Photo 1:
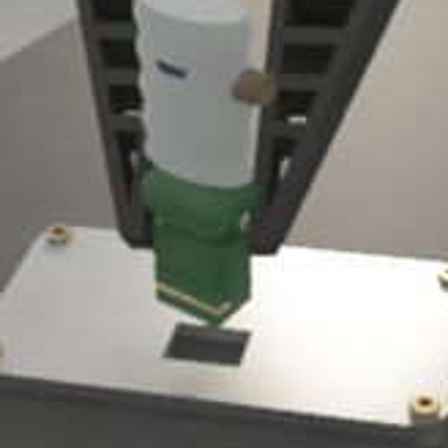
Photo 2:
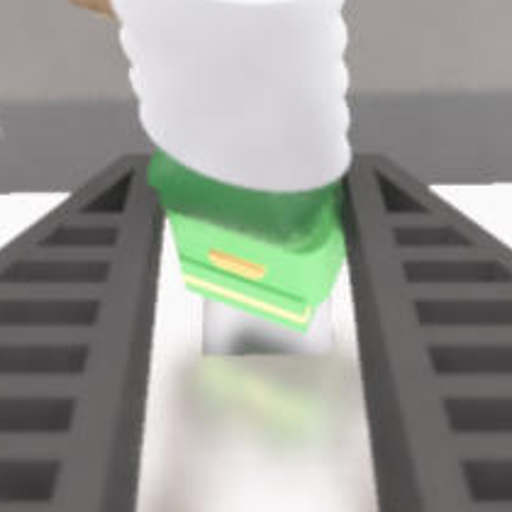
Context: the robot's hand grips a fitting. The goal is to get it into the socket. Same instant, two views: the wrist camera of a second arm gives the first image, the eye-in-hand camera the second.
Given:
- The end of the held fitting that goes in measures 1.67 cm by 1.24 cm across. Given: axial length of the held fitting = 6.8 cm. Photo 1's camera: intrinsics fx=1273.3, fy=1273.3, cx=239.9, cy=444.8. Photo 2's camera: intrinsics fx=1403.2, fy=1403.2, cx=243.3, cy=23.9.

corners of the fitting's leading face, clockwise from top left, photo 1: [158, 301], [192, 273], [250, 299], [218, 329]
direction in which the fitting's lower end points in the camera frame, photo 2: [0.08, 0.59, 0.80]
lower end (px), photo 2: [263, 273]
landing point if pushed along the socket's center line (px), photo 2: [267, 308]
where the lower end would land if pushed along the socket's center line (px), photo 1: [207, 344]
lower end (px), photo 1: [204, 300]
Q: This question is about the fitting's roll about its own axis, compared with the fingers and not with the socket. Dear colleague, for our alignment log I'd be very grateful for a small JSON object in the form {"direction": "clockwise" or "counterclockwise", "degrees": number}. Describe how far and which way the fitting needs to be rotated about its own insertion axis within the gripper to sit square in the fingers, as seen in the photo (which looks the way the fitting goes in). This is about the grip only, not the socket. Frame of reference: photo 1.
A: {"direction": "counterclockwise", "degrees": 23}
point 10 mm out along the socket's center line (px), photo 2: [264, 278]
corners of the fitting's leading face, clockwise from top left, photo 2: [226, 216], [337, 254], [303, 333], [190, 291]
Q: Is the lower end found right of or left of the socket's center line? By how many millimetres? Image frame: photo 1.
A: 0 mm
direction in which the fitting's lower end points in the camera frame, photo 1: [0.02, 0.70, 0.71]
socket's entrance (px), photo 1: [207, 344]
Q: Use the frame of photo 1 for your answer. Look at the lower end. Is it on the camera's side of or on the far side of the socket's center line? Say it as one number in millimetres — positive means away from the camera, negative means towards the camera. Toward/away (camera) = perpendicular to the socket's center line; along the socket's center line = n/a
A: 0
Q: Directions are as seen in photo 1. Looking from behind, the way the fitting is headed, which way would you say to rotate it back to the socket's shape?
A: Counterclockwise.
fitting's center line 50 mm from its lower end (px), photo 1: [195, 91]
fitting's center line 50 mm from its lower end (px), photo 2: [231, 53]
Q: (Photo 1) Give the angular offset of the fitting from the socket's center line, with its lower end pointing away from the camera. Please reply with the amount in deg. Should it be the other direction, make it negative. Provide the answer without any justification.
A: 3
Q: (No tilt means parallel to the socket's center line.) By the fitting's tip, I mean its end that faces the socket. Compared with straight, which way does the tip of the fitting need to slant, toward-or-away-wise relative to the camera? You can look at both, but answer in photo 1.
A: Toward the camera
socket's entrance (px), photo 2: [266, 308]
